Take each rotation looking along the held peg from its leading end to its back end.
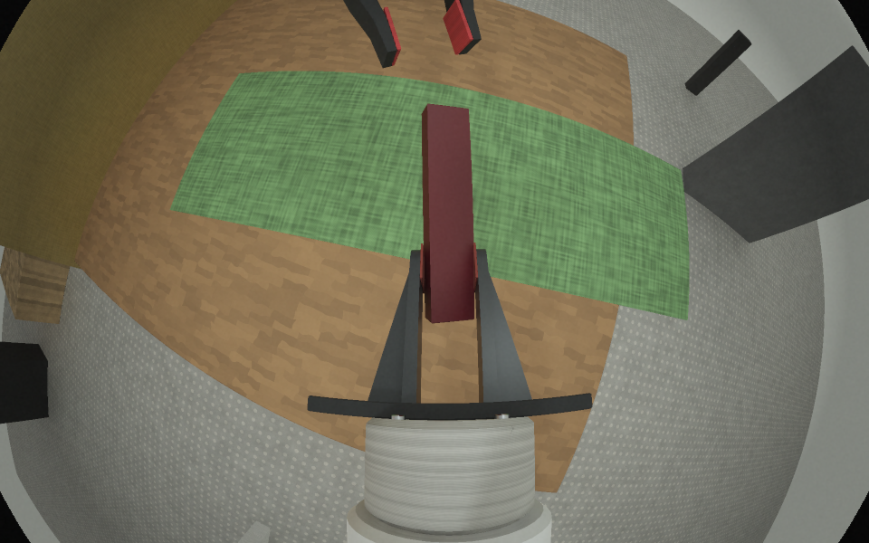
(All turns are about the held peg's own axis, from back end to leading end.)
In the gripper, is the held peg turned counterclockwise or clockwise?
Counterclockwise
